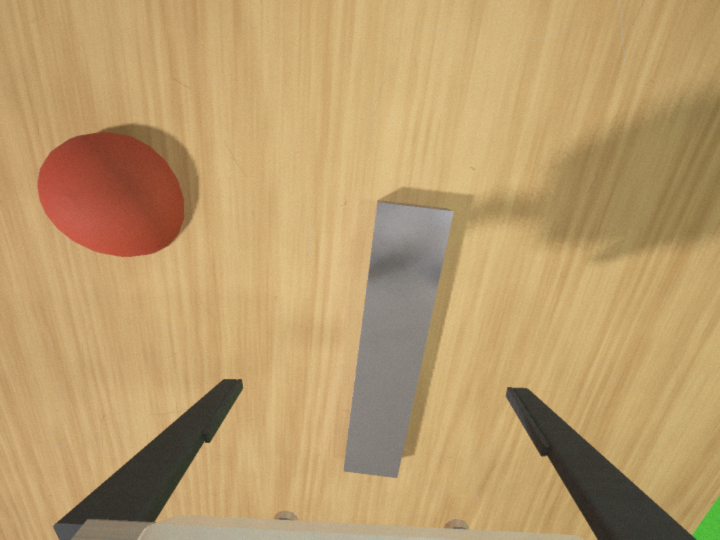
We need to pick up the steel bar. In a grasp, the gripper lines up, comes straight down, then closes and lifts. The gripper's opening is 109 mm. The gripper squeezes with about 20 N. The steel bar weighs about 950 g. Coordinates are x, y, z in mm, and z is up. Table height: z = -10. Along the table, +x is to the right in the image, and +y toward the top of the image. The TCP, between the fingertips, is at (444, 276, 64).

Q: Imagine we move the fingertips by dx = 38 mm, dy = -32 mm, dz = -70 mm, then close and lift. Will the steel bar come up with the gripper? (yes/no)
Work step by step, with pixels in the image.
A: Open fingertips: (347, 353) and (511, 357)
Their height above the table: 4 mm
Way in: clear.
The fingers overlap it by 11 mm from their tips.
Width at the pads: 40 mm
Once gripped, the pads press on it head-on.
Weight: about 950 g
Center of mass: (388, 356), 2 mm horizontally from the middle of where it's gripped
The pads can hold that.
Answer: yes

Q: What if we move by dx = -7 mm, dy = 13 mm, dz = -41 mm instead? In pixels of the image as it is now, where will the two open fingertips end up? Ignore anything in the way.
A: (259, 312) and (463, 316)

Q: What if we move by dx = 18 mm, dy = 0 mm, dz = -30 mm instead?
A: (301, 345) and (516, 350)

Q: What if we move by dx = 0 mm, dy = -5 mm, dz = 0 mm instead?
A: (244, 393) and (503, 401)

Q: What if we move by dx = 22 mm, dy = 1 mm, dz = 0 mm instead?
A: (294, 382) and (562, 390)
